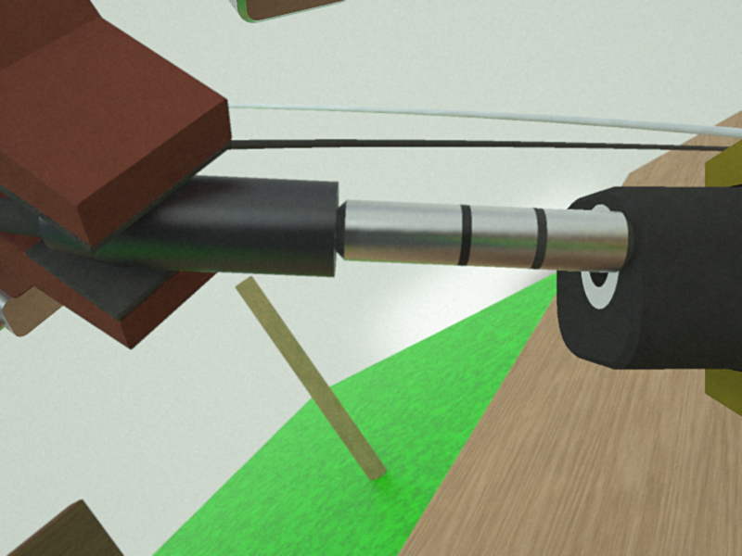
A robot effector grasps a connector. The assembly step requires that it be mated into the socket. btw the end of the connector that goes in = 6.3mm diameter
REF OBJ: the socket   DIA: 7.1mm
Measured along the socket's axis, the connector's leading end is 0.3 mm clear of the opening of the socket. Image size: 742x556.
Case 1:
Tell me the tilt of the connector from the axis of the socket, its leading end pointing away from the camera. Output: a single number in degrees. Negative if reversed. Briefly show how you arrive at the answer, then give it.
If it were straight, the connector would be seen about 67° from end-on
It's seen about 70° from end-on
Its tail end leans 70 - 67 = 3° farther from the camera, so its leading end points closer to the camera
Final answer: -3

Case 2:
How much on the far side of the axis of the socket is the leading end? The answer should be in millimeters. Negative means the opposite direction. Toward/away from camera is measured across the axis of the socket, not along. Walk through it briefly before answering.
Leading end at (625, 242), socket at (599, 256)
Gap along the axis ≈ 0.3 mm
Pushed straight in, it lands at (628, 242)
Its miss has a component of 28.8 px closer to the camera
Scale that way ≈ 3.58 px/mm
Offset = 28.8 / 3.58 = 8.0 mm
Final answer: -8.0

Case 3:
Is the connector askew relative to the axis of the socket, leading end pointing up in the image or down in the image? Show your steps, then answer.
Leading end at (625, 242)
30 mm back along its center line: (336, 229)
If it were straight, that would be at (336, 241)
The difference has a component of 12.5 px up in the image
At about 9.78 px/mm, that's 12.5 / 9.78 = 1.3 mm
Its tail end leans asin(1.3 / 30) = 2° that way, so its leading end points down in the image
Final answer: Down

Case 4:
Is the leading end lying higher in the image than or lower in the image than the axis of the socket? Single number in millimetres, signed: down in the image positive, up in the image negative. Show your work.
Leading end at (625, 242), socket at (599, 256)
Gap along the axis ≈ 0.3 mm
Pushed straight in, it lands at (628, 242)
Its miss has a component of 14.0 px up in the image
Scale that way ≈ 9.13 px/mm
Offset = 14.0 / 9.13 = 1.5 mm
Final answer: -1.5
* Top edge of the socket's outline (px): (599, 226)
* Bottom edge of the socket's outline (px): (598, 287)
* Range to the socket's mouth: 8.6 cm
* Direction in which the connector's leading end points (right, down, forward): [1.00, 0.04, 0.02]
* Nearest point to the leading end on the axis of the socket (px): (596, 256)
